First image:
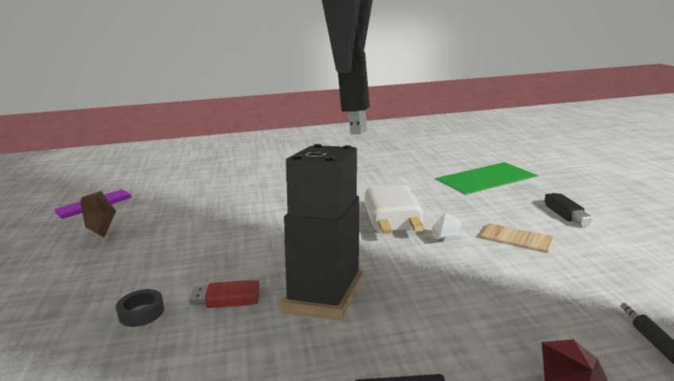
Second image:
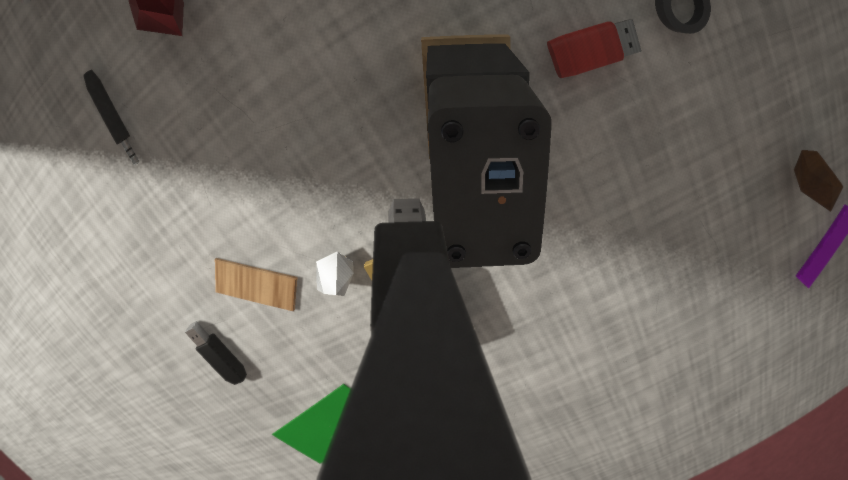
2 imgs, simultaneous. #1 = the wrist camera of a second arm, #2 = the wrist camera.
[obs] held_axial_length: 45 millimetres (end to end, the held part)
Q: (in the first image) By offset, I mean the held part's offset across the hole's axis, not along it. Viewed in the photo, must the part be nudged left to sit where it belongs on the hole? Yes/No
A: Yes

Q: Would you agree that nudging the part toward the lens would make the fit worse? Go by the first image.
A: Yes

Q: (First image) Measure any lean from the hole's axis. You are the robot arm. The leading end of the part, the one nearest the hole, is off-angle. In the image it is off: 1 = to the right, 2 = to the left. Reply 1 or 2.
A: 1

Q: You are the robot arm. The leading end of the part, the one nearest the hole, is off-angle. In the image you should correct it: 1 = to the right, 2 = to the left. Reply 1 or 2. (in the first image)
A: 2

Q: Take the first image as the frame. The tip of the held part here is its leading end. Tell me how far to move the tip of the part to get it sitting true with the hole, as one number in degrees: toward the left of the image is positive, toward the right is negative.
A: 5°
